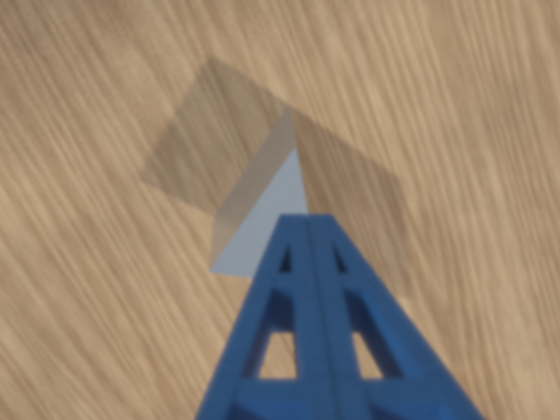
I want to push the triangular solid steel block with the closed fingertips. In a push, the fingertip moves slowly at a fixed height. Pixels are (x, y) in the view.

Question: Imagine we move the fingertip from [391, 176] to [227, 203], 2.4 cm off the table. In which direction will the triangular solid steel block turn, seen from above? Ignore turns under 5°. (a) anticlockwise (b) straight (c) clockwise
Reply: a
